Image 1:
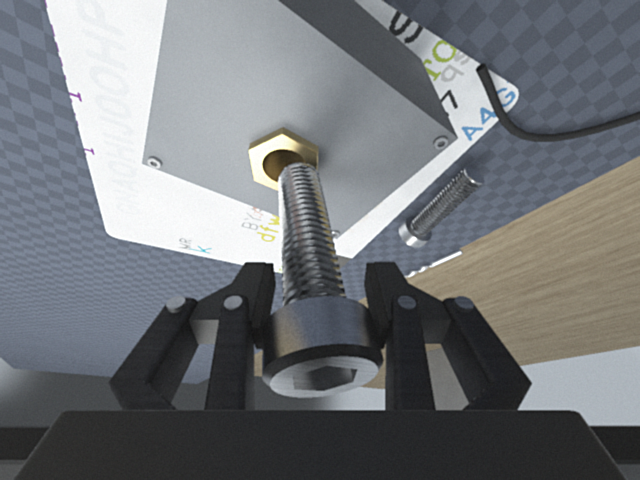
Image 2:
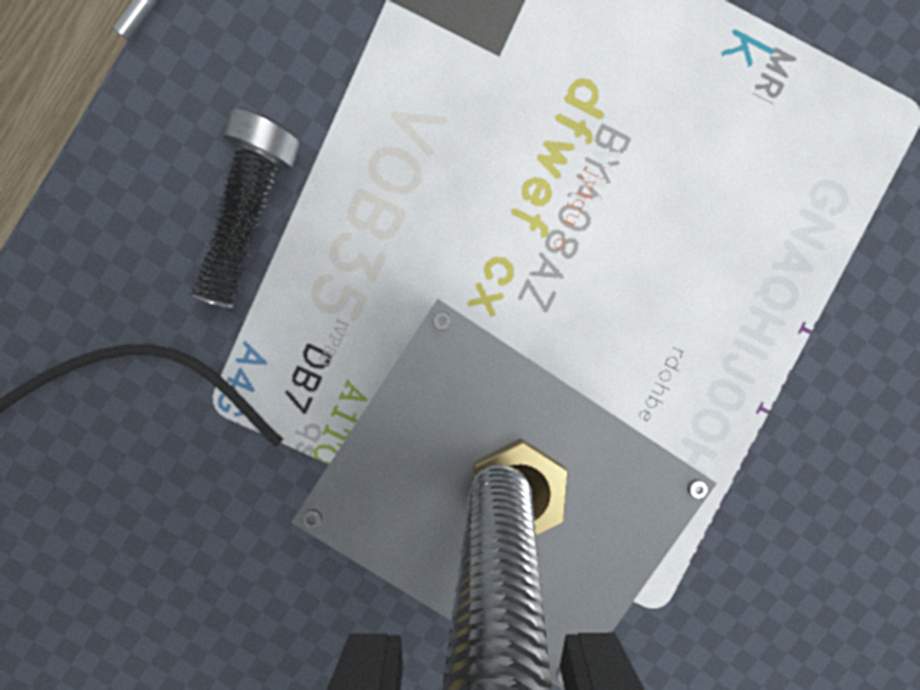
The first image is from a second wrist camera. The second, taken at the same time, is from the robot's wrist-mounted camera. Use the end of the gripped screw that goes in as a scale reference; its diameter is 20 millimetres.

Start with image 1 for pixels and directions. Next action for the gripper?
Tilt the gripped screw's back end 6 deg left and 10 deg farther from the camera, pivoting on its tip. Shift the gripped screw 7.6 mm left and 2.3 mm closer to the camera. Then guide it straight in.
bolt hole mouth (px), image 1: (284, 167)
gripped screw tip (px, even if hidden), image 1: (299, 180)
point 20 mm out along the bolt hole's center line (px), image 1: (281, 198)
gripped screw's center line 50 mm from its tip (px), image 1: (309, 260)
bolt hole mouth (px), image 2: (519, 494)
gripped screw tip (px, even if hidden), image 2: (500, 491)
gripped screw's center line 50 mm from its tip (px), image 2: (497, 633)
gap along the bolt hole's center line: 4.9 mm
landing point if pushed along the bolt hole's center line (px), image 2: (498, 484)
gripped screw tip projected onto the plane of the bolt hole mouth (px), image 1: (300, 173)
